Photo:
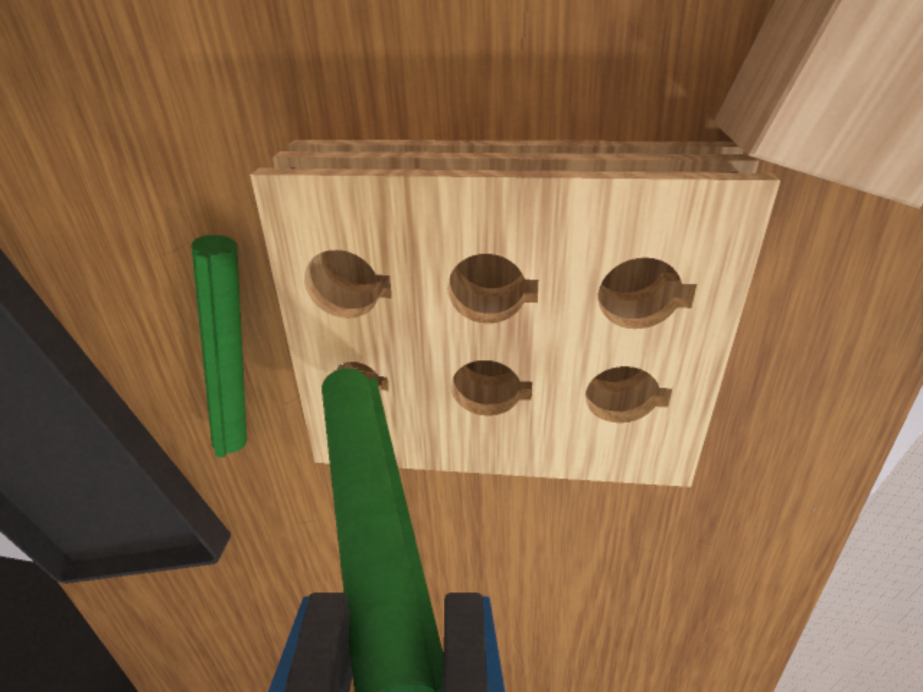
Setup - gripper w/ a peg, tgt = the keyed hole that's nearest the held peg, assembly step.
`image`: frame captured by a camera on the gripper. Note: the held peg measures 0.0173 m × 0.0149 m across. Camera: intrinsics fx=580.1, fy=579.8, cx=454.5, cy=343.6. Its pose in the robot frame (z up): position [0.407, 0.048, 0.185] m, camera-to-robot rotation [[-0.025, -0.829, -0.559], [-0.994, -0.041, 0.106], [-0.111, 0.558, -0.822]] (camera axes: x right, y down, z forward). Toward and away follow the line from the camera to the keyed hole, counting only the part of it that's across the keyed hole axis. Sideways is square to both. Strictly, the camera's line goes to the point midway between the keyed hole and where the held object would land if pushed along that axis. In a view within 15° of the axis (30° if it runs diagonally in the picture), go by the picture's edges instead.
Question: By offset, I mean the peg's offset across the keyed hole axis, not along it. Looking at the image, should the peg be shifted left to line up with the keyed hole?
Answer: No

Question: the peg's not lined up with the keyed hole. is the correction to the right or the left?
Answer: to the right

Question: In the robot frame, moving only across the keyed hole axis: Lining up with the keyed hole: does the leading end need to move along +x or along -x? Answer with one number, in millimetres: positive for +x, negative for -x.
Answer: -5.6

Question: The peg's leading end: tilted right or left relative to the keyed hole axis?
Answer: Left

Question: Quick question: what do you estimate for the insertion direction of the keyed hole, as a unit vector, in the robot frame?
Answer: [0.00, 0.00, -1.00]

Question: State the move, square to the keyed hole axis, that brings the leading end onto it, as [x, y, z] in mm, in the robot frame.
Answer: [-5.6, -0.4, 0.0]

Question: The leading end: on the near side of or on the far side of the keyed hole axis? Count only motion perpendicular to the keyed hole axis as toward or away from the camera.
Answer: Near side

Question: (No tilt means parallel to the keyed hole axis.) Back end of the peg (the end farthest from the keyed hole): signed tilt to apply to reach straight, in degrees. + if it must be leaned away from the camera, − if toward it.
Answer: 9°

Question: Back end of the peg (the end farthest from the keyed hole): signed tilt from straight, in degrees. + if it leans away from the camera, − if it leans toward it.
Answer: -9°

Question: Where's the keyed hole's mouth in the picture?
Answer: [356, 382]

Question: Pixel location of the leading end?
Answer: [345, 386]

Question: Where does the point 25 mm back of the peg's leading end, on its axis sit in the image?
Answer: [354, 439]

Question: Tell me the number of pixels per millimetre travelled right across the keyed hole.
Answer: 3.0

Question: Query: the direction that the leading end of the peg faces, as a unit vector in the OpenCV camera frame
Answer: [-0.25, -0.53, 0.81]

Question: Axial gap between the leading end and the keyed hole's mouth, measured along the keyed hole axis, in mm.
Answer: 9.6 mm

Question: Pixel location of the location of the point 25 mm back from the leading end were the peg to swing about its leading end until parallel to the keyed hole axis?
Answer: [321, 442]
